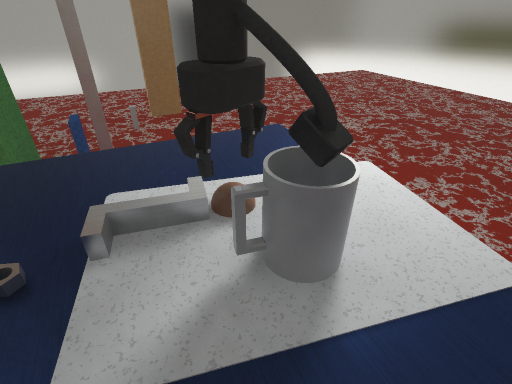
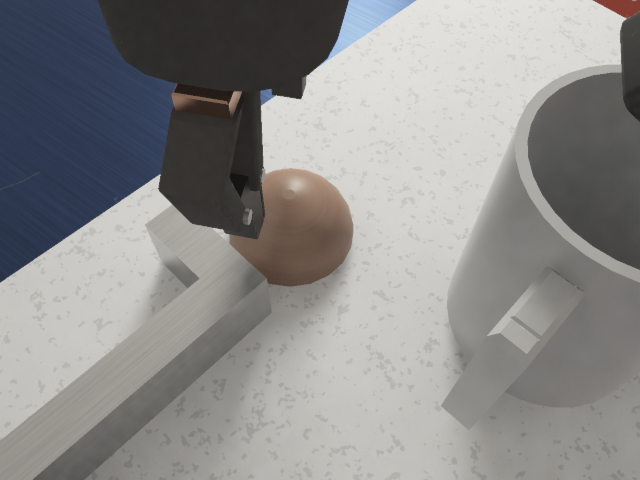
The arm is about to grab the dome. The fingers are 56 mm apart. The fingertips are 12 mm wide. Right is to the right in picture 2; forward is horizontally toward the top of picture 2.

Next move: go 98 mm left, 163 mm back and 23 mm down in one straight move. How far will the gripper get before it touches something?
About 31 mm
